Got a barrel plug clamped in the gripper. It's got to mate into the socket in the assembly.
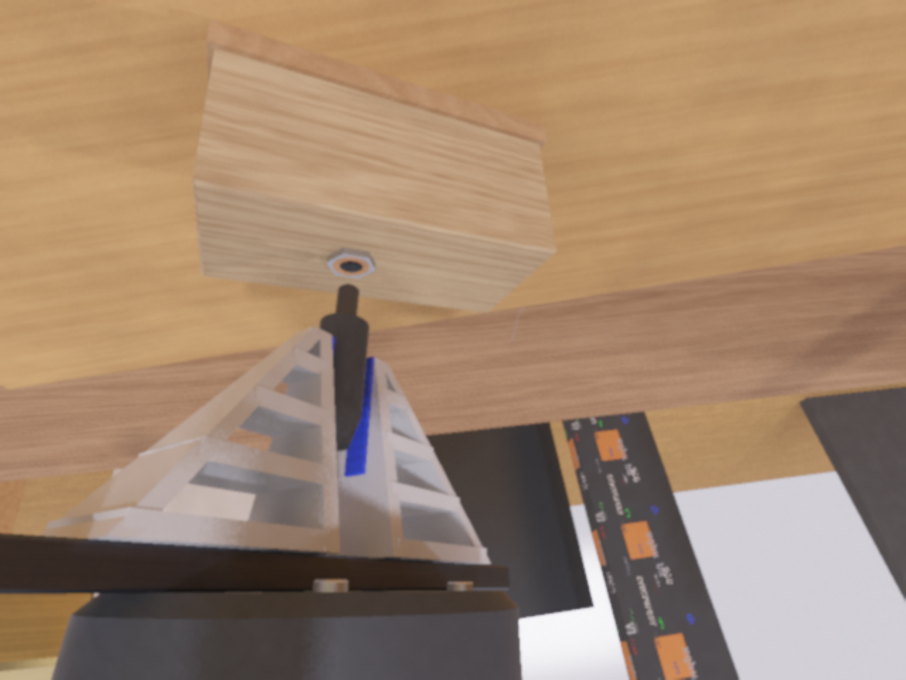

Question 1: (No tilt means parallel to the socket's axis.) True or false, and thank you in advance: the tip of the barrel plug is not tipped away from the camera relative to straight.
False
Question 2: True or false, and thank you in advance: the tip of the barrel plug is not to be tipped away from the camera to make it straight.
True
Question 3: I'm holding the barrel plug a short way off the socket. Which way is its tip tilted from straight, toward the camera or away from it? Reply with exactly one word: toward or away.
away
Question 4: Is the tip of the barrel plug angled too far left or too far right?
Too far right
